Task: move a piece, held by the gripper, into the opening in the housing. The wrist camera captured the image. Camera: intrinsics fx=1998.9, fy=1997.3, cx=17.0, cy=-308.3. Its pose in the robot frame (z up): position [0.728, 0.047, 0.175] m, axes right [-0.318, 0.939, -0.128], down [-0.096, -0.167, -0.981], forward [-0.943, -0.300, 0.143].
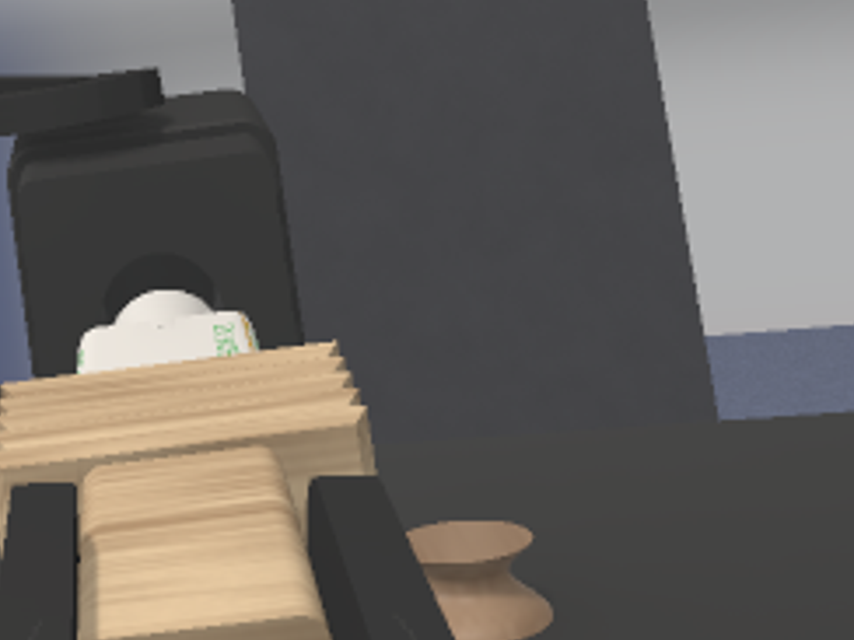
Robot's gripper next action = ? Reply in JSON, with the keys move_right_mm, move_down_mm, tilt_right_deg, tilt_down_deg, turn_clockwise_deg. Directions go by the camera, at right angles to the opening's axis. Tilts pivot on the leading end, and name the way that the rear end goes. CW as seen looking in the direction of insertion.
{"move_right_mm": -0.1, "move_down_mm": -0.2, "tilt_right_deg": 0, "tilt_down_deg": 0, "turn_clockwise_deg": 0}
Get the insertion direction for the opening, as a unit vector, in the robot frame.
[-0.96, -0.27, 0.07]
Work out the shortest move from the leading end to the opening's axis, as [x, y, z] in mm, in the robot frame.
[0.0, -0.1, 0.2]
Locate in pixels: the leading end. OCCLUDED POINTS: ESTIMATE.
(167, 348)
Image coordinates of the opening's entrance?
(162, 314)
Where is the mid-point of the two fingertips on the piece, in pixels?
(193, 577)
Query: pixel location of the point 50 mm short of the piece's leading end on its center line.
(192, 550)
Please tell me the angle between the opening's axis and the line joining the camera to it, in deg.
13 degrees
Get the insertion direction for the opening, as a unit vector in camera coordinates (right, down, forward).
[0.04, 0.07, 1.00]
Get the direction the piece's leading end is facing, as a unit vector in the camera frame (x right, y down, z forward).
[0.04, 0.07, 1.00]
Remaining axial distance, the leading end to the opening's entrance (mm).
Unclear from nearly end-on: roughly 5 to 26 mm. A side view would settle it.
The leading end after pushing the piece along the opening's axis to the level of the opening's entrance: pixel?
(163, 316)
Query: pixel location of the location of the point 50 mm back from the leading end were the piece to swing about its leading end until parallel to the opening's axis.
(195, 548)
